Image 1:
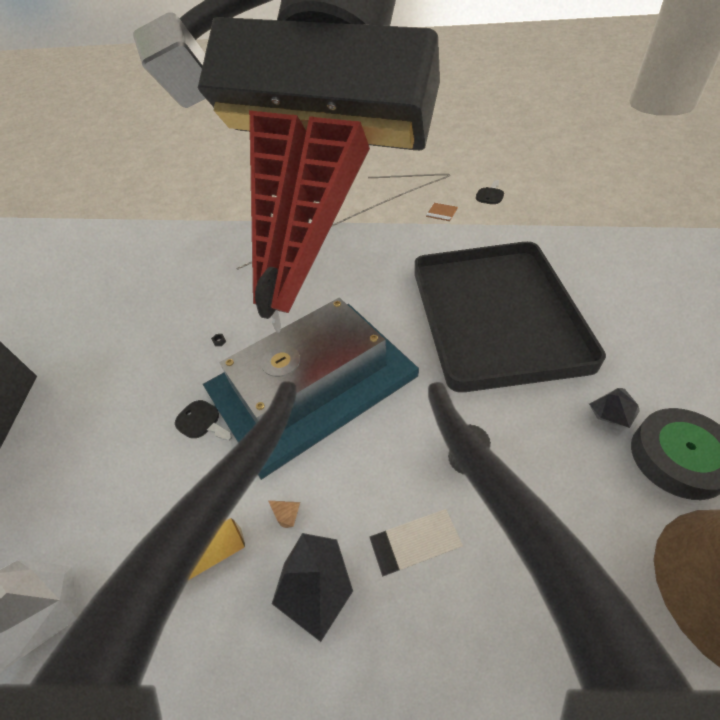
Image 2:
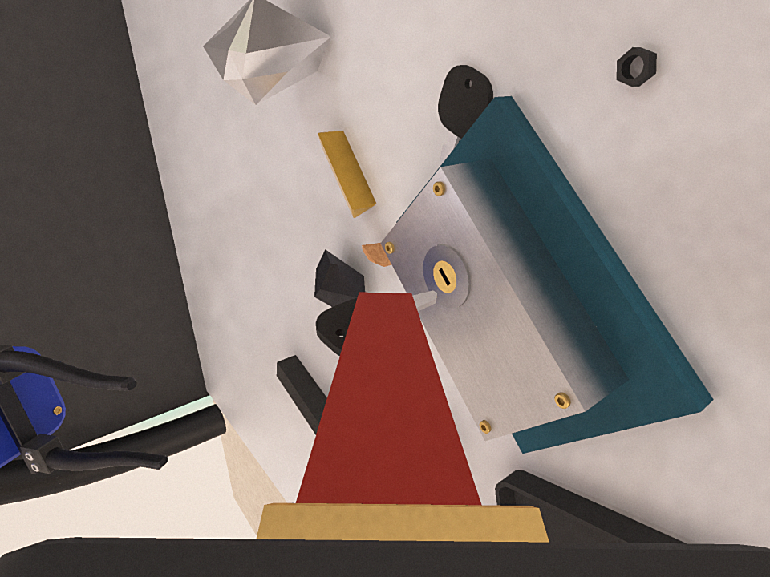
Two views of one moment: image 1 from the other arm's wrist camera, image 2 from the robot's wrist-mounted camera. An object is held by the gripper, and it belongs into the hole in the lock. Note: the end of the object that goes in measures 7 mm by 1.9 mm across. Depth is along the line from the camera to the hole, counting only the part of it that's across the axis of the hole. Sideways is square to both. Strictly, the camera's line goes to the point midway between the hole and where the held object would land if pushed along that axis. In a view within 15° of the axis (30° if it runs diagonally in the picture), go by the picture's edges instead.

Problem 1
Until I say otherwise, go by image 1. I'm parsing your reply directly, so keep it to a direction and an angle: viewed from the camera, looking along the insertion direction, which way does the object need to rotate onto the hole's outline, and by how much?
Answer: clockwise 37°
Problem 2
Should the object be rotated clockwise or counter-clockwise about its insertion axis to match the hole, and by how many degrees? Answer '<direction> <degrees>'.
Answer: clockwise 37
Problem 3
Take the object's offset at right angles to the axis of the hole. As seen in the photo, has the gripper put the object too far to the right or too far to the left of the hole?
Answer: It has put it too far to the right.
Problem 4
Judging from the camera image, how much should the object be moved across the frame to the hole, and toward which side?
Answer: 4 mm toward the left
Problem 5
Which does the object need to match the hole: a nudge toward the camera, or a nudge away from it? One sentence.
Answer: It needs a nudge toward the camera.
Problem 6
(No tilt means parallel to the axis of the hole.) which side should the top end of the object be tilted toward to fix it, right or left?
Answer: left
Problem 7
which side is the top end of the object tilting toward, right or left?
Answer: right
